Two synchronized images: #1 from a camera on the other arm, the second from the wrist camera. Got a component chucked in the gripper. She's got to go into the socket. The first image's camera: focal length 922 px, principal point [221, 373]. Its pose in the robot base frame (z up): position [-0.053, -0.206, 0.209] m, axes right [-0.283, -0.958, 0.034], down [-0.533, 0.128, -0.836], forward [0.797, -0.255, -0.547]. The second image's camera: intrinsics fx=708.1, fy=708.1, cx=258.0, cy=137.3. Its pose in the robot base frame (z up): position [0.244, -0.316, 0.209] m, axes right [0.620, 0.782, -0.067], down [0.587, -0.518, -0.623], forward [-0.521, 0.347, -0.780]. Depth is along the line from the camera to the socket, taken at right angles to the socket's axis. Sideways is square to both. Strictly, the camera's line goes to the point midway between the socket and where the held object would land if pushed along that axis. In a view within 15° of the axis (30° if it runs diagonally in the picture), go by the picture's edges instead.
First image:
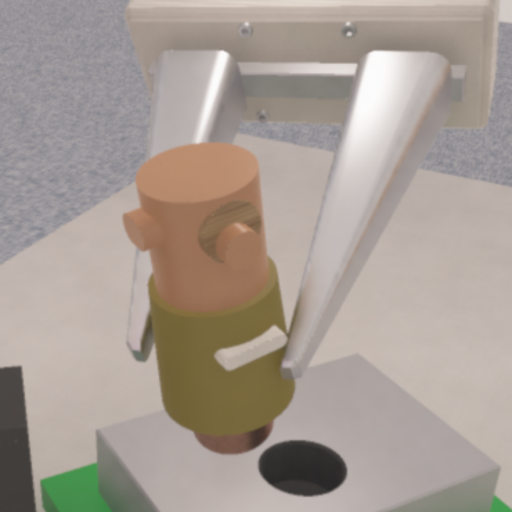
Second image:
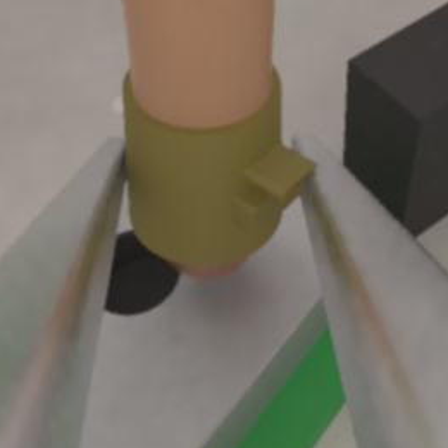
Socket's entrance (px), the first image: [302, 467]
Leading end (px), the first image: [233, 427]
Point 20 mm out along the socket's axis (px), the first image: [308, 412]
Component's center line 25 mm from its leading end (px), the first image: [224, 362]
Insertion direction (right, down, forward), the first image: [-0.03, 0.84, 0.55]
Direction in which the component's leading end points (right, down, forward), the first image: [0.11, 0.76, 0.64]
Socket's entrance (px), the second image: [133, 270]
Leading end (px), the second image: [207, 244]
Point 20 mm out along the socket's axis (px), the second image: [117, 232]
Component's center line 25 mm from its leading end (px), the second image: [205, 177]
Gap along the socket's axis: 9 mm
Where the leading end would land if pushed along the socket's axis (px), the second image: [211, 261]
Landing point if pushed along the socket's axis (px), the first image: [232, 452]
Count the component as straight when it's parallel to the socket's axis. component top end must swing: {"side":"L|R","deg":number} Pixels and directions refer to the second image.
{"side":"L","deg":8}
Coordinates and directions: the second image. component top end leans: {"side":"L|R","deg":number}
{"side":"R","deg":8}
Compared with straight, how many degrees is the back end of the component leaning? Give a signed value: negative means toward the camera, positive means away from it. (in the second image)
+7°
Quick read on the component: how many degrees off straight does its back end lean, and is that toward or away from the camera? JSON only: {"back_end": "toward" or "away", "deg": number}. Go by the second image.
{"back_end": "away", "deg": 7}
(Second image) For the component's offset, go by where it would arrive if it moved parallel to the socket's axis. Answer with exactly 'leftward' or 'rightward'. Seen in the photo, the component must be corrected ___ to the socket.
leftward
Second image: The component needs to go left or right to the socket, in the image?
Left
